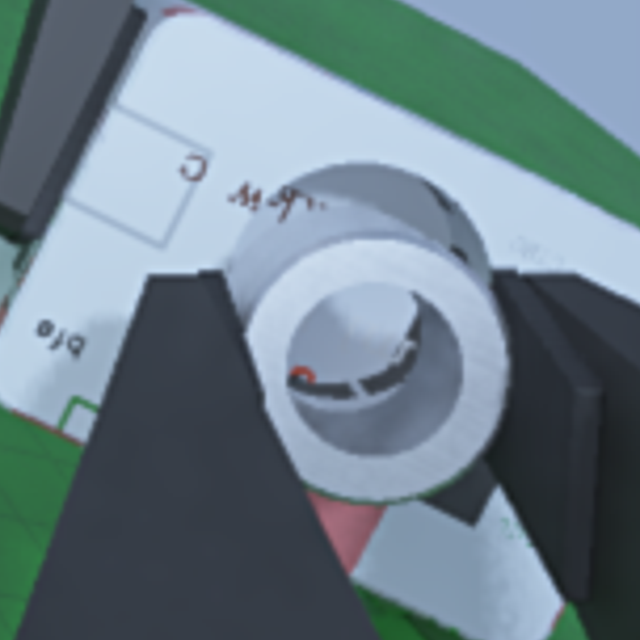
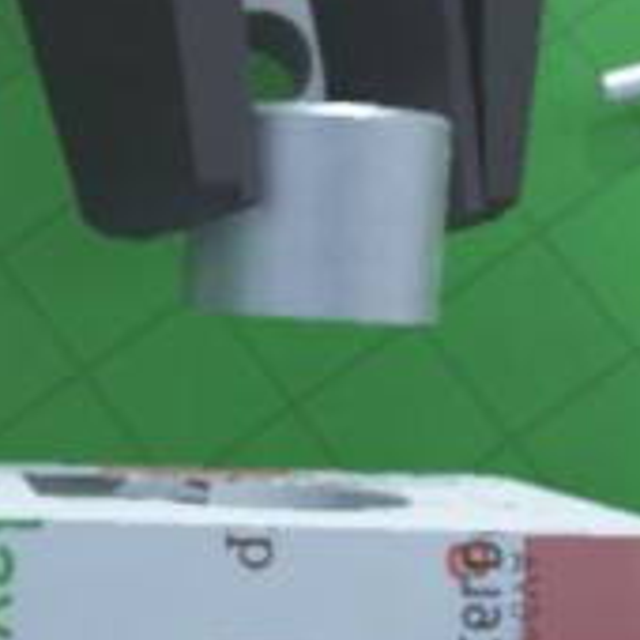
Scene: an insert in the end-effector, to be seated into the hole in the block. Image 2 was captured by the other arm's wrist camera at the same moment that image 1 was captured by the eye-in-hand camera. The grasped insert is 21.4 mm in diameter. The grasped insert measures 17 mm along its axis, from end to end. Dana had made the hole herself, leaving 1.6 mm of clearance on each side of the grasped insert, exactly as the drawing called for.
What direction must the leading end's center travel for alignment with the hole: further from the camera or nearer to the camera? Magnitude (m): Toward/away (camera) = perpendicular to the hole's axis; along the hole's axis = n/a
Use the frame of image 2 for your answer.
Nearer, 0.0028 m
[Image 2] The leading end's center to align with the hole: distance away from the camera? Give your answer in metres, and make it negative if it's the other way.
-0.0028
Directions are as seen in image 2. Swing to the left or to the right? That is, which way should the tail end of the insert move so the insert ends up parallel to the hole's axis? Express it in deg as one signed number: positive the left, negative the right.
+3
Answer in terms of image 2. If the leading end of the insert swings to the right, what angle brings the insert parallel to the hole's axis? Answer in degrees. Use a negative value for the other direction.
+3
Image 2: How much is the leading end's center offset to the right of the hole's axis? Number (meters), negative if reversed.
+0.0033
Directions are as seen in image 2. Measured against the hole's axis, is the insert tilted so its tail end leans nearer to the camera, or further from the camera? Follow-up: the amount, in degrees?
Nearer, 1°
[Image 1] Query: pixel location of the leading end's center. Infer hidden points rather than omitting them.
(340, 331)
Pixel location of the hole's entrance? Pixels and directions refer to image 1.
(359, 294)
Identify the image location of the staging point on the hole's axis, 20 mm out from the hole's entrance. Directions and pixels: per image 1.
(402, 342)
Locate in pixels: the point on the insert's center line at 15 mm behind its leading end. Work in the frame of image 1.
(369, 364)
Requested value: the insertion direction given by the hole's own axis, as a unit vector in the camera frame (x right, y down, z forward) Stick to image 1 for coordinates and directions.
[0.04, -0.07, 1.00]
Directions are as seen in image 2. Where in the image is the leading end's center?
(305, 314)
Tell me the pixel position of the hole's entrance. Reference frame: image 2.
(262, 494)
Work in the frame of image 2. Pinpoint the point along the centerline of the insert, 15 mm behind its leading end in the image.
(318, 139)
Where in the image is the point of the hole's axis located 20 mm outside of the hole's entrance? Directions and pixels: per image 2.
(267, 258)
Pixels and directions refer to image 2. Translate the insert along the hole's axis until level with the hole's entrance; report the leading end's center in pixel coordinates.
(301, 493)
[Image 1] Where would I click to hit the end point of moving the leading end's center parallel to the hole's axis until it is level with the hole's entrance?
(312, 296)
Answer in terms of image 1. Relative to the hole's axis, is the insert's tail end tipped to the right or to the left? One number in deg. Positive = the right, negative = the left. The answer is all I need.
-1
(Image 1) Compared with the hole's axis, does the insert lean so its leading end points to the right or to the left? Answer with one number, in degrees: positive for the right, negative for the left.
+1
